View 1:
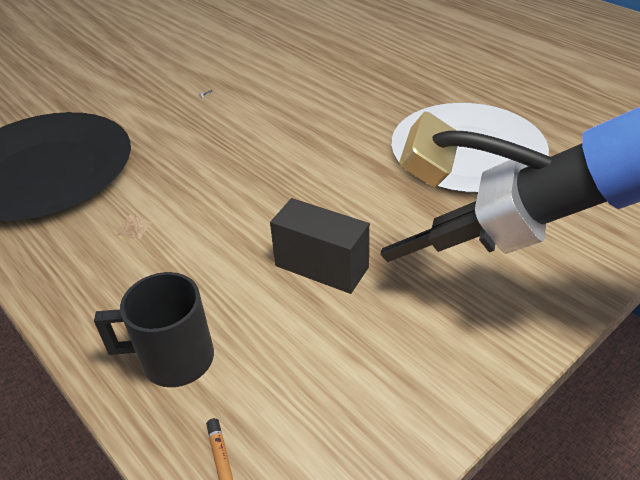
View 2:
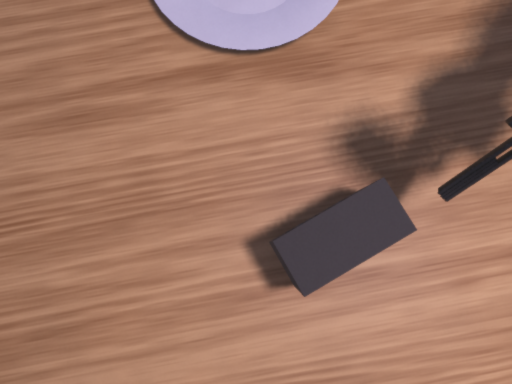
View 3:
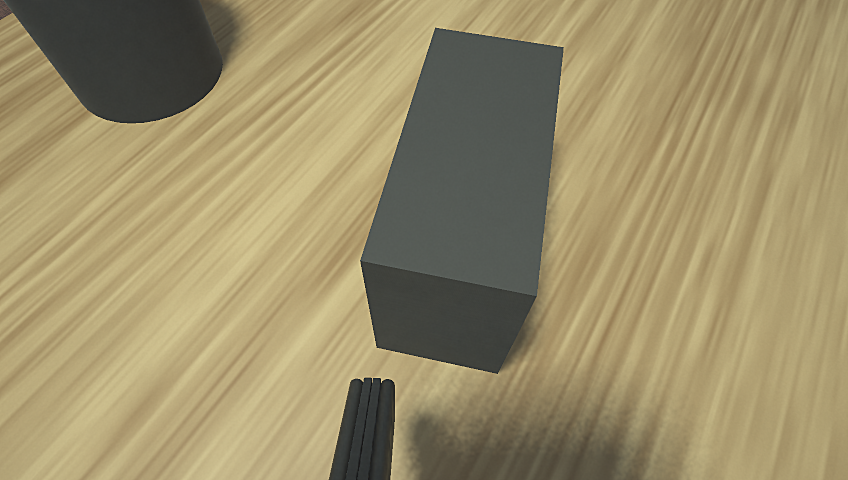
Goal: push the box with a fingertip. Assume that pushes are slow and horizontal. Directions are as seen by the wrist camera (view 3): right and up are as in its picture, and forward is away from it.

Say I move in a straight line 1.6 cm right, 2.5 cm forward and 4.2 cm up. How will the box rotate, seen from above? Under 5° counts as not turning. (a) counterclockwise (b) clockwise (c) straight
c

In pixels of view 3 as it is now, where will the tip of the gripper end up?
(437, 225)
